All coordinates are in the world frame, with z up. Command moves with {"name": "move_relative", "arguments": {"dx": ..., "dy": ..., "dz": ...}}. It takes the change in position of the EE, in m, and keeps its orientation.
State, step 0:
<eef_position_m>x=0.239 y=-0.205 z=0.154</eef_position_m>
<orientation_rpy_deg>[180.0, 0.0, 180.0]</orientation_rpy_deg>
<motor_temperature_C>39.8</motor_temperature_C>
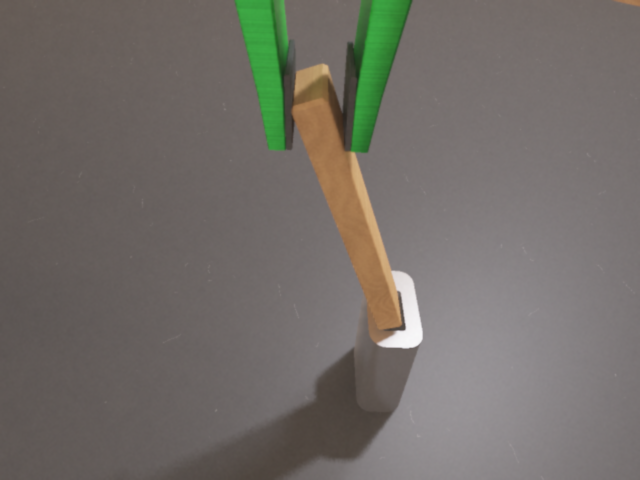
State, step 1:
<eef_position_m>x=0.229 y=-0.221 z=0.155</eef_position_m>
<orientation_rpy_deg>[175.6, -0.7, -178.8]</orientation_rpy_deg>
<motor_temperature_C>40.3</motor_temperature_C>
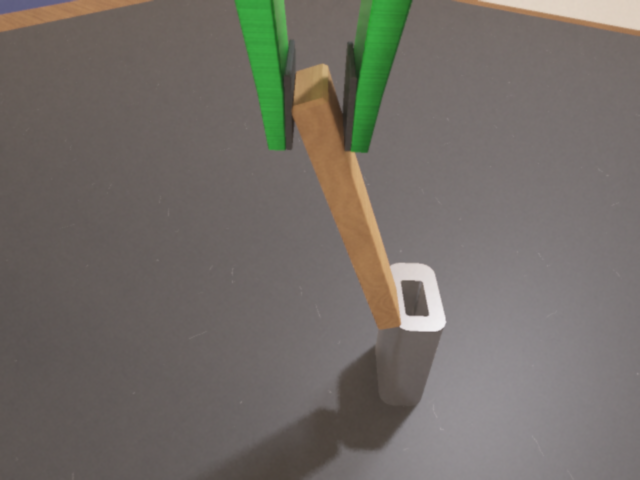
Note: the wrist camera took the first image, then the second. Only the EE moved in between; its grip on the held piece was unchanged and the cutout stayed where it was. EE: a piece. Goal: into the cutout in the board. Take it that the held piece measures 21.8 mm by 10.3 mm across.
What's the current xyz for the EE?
x=0.229 y=-0.221 z=0.155
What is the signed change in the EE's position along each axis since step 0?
x=-0.010 y=-0.016 z=0.001
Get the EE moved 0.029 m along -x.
{"name": "move_relative", "arguments": {"dx": -0.029, "dy": 0.000, "dz": 0.000}}
